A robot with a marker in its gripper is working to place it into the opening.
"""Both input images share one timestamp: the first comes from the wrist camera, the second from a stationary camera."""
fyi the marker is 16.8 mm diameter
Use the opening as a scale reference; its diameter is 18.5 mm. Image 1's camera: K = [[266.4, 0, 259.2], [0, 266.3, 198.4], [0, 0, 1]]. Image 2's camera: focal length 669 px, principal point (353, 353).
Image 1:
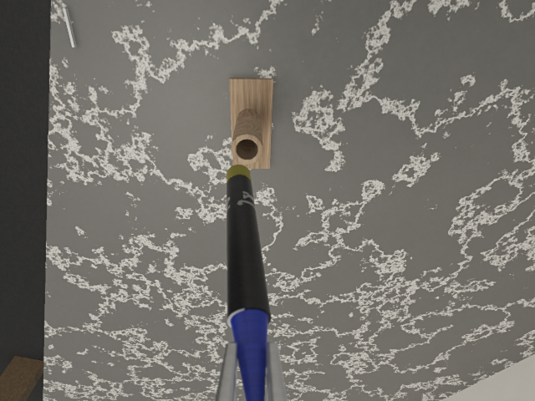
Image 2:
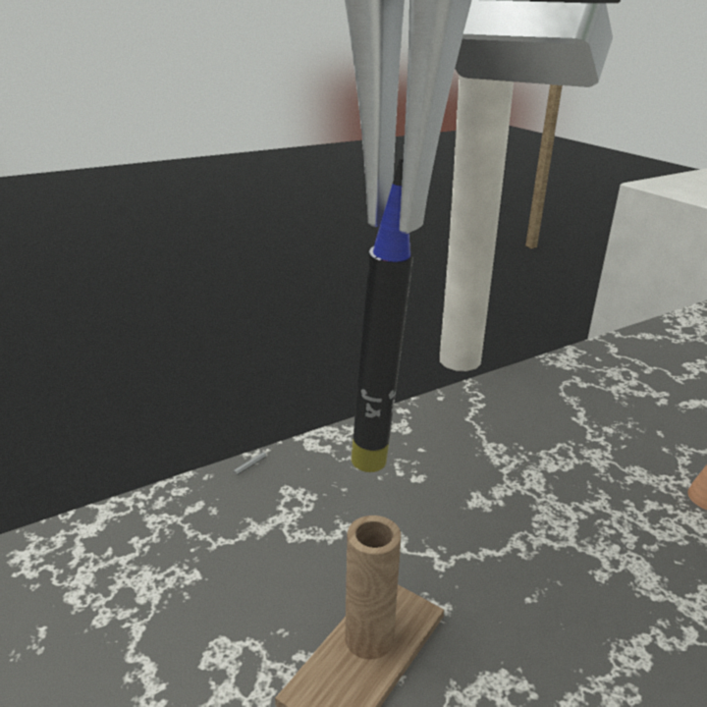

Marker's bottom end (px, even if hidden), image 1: (238, 174)
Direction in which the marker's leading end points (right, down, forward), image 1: [-0.10, -0.59, 0.80]
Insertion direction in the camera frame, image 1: [-0.01, -0.55, 0.83]
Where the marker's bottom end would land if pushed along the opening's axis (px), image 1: (241, 150)

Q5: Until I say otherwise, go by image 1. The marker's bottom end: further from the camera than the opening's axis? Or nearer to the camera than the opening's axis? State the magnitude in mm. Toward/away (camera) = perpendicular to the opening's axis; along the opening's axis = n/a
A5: Further, 0.6 mm
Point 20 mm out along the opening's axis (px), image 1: (246, 160)

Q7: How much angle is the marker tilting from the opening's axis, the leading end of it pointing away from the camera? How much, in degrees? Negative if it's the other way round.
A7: -2

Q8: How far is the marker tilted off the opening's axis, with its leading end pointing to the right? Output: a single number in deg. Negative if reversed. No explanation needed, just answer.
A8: -5

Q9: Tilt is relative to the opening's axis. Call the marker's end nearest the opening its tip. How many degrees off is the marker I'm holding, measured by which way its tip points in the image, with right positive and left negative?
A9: -5°
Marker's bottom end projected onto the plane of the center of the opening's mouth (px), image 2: (365, 529)
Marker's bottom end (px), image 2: (368, 461)
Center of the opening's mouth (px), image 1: (246, 149)
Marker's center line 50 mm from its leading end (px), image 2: (378, 375)

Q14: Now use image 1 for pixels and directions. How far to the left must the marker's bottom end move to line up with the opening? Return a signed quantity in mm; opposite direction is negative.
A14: -4.9

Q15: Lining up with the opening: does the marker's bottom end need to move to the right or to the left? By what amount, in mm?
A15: Right, 4.9 mm
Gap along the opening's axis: 42.6 mm
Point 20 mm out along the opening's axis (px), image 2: (375, 502)
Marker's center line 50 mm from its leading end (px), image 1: (241, 220)
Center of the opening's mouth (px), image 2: (374, 533)

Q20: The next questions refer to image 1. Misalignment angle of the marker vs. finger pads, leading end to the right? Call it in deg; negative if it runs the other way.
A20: -5

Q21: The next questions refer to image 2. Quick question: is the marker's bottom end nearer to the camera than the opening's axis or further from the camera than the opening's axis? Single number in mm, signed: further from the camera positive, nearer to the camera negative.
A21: 2.5
